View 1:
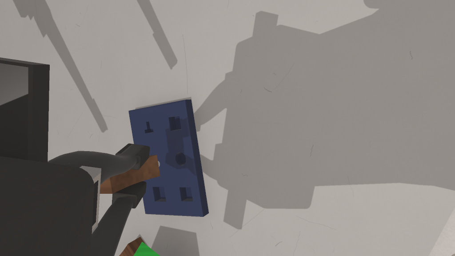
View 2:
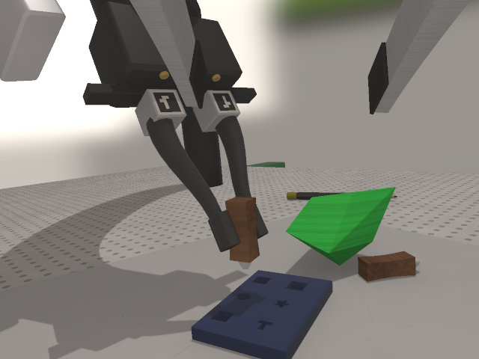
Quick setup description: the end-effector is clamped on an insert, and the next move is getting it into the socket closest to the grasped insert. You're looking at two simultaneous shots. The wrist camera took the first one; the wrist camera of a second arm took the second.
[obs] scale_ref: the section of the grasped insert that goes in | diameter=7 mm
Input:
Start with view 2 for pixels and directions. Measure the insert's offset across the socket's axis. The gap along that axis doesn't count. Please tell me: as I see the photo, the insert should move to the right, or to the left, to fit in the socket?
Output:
To the left
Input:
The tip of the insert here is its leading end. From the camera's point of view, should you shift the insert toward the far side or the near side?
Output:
The far side
